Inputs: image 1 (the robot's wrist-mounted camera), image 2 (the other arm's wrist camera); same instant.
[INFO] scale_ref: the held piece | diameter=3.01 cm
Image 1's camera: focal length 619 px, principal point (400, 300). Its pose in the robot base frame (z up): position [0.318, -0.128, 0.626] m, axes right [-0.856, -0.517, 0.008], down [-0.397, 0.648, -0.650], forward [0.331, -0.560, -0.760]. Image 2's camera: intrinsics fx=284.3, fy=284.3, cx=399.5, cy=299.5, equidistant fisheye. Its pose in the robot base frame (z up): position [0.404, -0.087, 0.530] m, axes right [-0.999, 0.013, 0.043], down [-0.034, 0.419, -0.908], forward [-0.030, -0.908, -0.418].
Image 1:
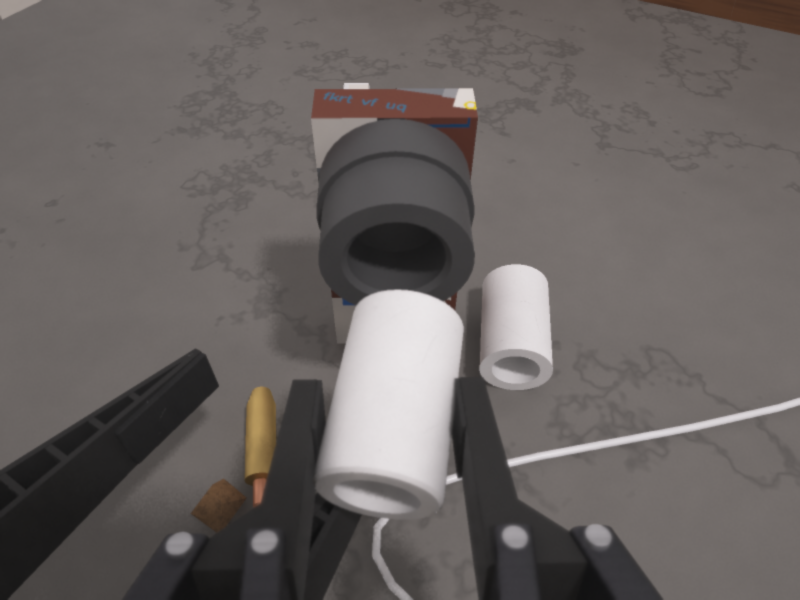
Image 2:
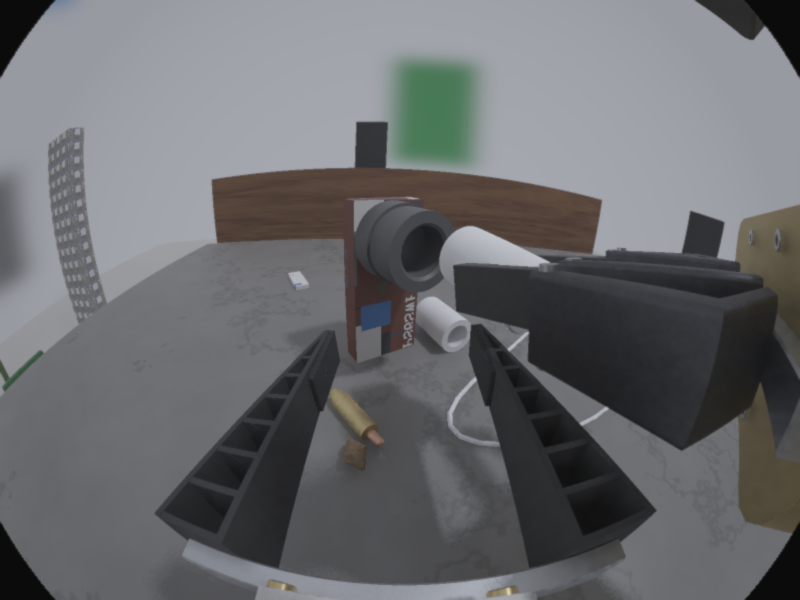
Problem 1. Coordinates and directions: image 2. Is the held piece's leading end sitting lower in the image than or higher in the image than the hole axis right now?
higher
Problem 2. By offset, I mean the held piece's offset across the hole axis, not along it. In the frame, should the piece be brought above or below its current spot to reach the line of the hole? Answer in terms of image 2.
Below
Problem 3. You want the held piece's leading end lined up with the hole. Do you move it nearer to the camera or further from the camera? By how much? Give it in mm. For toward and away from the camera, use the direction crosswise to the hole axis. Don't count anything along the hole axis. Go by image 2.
0 mm
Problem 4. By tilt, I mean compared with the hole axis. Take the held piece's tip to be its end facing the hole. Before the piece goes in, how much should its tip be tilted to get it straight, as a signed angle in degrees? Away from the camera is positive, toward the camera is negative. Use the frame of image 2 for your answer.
-8°
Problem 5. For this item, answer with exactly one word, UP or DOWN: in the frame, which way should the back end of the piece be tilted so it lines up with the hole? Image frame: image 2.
UP
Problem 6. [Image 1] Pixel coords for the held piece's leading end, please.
(408, 324)
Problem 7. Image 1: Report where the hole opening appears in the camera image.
(396, 263)
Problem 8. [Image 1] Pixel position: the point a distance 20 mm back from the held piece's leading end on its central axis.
(396, 389)
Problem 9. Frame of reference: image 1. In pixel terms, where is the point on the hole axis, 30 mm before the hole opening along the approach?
(398, 341)
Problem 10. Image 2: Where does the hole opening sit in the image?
(425, 252)
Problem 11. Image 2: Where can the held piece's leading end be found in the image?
(465, 255)
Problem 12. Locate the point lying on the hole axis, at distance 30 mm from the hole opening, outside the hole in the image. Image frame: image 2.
(463, 268)
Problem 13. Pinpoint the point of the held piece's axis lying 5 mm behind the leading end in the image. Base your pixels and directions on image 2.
(471, 259)
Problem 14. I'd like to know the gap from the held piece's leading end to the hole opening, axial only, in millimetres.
29
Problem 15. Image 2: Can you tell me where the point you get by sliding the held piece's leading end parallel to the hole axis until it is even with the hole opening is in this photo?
(429, 242)
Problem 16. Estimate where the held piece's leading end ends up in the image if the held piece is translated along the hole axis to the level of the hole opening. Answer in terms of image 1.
(405, 250)
